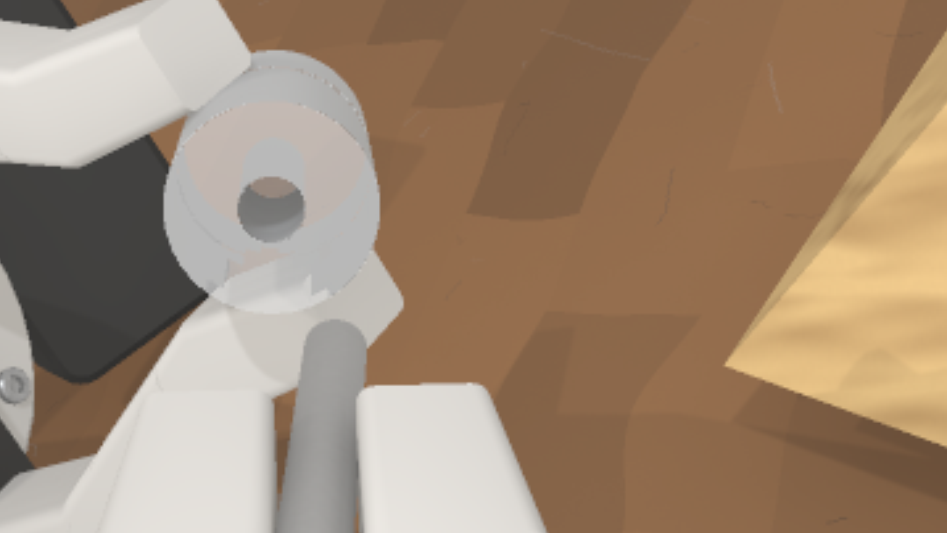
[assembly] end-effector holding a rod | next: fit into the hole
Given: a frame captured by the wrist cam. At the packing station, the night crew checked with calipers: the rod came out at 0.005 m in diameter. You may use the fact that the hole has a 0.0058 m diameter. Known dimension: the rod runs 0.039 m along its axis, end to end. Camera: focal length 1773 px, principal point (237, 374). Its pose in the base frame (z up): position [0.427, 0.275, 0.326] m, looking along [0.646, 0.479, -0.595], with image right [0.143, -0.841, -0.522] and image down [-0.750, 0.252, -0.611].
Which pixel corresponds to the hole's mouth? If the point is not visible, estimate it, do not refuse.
(271, 209)
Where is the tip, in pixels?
(335, 345)
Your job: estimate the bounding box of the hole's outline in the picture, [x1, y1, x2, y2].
[237, 176, 305, 242]
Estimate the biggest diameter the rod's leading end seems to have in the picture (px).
48
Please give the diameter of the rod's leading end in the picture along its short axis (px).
44
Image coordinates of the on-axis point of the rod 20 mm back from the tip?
(323, 457)
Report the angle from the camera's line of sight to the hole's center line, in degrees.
13
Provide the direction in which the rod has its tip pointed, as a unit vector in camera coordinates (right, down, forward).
[0.09, -0.40, 0.91]
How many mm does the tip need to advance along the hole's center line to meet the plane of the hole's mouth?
Can't tell exactly when looking along the axis: about 8 to 24 mm. A side view would help.
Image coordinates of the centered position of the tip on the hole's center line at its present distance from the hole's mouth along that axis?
(269, 247)
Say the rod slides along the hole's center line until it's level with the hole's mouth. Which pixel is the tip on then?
(332, 301)
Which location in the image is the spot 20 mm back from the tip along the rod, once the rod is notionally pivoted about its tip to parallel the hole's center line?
(341, 432)
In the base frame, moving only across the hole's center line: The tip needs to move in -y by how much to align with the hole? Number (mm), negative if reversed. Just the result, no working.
-1
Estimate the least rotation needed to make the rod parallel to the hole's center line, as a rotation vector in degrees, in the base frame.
[1, 3, 5]
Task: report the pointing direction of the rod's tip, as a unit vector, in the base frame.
[0.90, 0.26, -0.34]
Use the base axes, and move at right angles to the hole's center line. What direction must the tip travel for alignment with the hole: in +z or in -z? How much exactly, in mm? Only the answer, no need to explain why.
9 mm +z
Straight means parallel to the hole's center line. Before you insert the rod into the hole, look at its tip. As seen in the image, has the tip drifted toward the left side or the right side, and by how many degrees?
The right side, 4 degrees
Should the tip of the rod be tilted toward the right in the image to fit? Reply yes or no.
no
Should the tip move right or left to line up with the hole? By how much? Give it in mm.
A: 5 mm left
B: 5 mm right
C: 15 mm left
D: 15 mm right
A
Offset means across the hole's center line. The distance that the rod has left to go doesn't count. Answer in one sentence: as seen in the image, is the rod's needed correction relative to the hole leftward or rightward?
Its needed correction is leftward.
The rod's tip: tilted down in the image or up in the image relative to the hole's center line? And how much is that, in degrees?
5° up
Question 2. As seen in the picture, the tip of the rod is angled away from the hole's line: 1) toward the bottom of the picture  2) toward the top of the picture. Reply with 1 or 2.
2
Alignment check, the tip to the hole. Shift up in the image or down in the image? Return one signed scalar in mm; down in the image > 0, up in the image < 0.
-8
